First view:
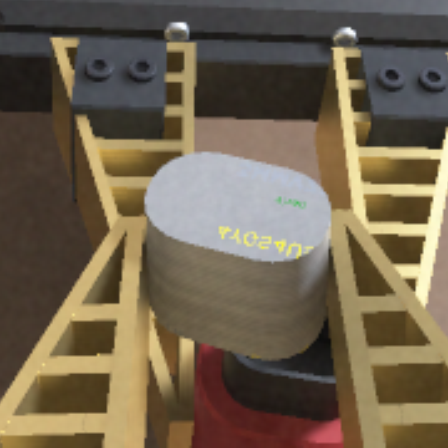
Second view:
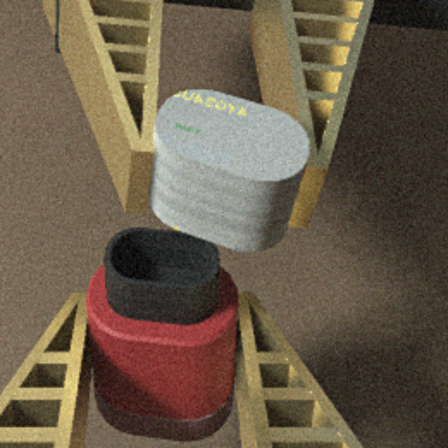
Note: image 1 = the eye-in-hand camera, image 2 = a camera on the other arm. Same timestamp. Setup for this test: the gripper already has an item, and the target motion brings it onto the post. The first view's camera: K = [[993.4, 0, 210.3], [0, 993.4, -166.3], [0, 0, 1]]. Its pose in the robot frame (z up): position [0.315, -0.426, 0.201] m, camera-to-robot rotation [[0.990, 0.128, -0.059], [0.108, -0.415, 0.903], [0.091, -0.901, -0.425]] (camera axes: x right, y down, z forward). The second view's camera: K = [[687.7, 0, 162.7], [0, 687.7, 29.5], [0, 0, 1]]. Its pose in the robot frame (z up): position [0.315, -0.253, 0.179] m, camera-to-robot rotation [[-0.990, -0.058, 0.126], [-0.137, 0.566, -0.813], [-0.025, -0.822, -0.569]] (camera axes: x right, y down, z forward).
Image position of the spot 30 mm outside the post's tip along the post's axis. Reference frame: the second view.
[159, 115]
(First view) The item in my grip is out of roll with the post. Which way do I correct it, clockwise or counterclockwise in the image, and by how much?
Counterclockwise, by 12°.
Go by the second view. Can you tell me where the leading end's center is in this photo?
[218, 203]
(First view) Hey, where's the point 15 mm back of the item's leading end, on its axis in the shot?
[237, 213]
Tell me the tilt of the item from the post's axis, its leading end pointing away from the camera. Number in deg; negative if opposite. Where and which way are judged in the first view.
-6
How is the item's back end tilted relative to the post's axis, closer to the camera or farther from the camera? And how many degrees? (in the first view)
farther, 6°
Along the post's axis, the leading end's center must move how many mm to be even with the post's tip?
10.3 mm
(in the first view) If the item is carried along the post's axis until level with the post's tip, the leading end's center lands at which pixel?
[229, 346]
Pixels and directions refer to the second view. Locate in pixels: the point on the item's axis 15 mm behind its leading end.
[230, 140]
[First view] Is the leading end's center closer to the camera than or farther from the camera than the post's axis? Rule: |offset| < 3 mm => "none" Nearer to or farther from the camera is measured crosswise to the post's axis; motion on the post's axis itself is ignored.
closer
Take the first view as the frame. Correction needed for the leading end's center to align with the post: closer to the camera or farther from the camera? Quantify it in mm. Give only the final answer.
farther, 4.0 mm
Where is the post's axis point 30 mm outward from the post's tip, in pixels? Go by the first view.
[326, 190]
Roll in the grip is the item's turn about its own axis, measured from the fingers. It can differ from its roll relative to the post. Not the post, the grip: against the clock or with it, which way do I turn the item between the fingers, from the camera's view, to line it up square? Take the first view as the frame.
against
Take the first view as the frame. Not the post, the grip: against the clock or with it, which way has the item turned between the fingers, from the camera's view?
with
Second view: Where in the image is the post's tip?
[161, 256]
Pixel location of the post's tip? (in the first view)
[297, 335]
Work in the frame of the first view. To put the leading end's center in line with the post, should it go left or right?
right
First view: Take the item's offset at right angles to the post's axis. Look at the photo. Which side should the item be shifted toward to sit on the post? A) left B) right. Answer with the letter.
B
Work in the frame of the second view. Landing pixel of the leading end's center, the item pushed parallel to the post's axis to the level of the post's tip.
[216, 247]
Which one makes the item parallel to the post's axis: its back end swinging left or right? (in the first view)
right
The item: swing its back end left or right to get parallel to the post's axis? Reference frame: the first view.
right
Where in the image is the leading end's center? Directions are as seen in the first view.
[236, 299]
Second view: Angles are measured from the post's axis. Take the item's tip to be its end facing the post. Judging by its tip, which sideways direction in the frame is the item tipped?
Left
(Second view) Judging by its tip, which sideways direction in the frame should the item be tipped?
Right
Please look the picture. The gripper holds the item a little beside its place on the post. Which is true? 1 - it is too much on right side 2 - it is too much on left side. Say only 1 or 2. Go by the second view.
1
